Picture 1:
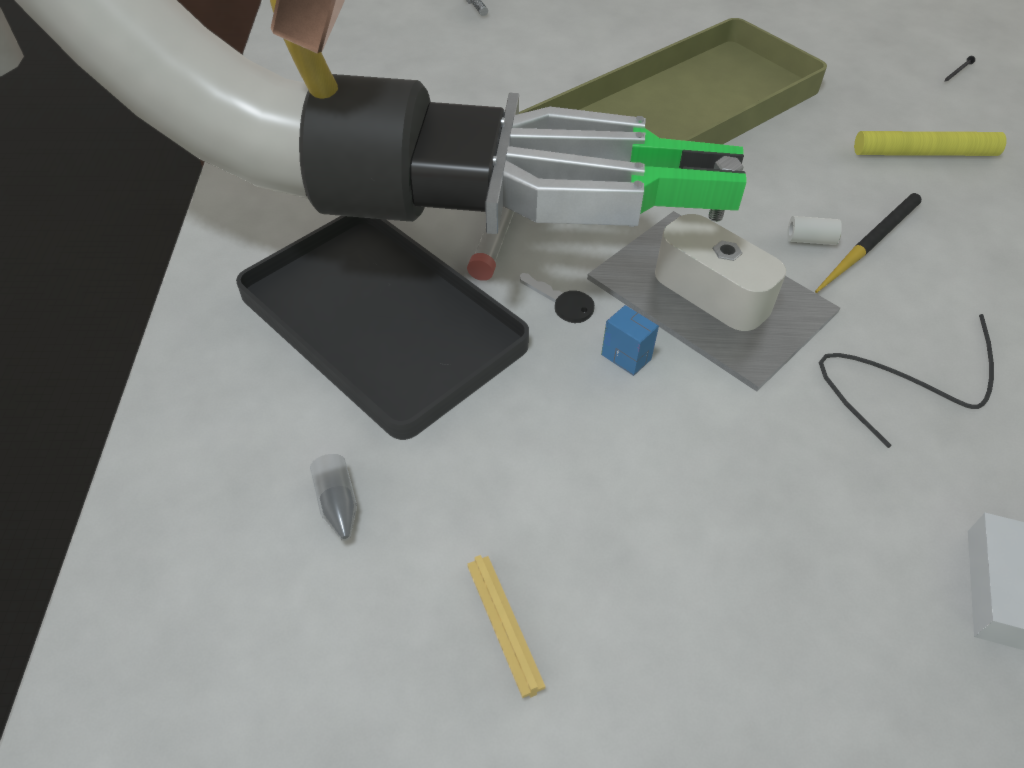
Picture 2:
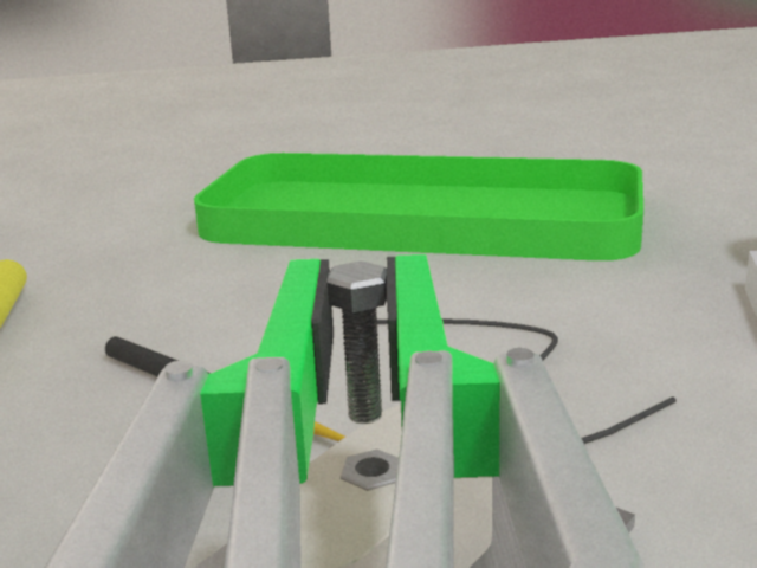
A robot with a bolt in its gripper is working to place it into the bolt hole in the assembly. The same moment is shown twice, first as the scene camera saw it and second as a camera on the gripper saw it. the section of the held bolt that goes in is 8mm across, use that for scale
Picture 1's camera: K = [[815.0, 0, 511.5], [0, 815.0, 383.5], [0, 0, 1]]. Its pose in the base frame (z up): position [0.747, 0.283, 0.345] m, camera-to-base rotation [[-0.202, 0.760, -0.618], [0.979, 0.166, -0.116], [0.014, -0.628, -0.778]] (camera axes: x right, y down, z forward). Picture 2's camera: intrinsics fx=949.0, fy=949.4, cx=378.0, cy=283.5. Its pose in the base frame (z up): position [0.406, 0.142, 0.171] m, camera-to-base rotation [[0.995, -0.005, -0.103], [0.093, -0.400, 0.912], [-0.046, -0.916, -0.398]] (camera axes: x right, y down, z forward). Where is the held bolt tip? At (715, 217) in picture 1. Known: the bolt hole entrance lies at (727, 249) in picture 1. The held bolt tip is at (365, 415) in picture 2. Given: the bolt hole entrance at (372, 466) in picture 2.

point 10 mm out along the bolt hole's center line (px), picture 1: (731, 236)
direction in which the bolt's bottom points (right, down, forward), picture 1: [-0.01, 0.63, 0.78]
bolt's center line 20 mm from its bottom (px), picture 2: (360, 336)
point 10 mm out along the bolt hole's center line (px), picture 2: (370, 432)
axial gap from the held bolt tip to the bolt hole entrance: 21.5 mm
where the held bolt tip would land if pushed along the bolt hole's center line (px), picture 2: (370, 494)
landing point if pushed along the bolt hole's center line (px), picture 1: (707, 247)
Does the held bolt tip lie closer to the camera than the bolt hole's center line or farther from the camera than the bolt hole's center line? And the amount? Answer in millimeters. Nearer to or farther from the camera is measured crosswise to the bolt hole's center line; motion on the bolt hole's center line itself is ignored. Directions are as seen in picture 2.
11.3 mm closer
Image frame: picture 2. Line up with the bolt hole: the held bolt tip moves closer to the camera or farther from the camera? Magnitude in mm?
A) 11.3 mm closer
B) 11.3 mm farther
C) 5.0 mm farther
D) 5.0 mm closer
B
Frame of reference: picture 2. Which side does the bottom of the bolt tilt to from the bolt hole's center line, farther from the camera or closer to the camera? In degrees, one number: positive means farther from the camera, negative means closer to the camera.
0
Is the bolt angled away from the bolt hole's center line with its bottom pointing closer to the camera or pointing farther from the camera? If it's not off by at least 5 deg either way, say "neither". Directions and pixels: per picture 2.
neither
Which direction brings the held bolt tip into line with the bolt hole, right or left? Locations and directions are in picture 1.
right
